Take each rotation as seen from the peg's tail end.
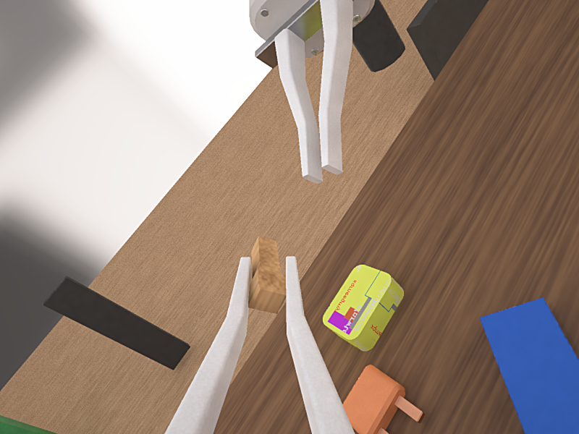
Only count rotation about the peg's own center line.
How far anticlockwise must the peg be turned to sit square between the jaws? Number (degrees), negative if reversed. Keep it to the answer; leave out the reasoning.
23
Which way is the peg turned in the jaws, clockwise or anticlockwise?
clockwise
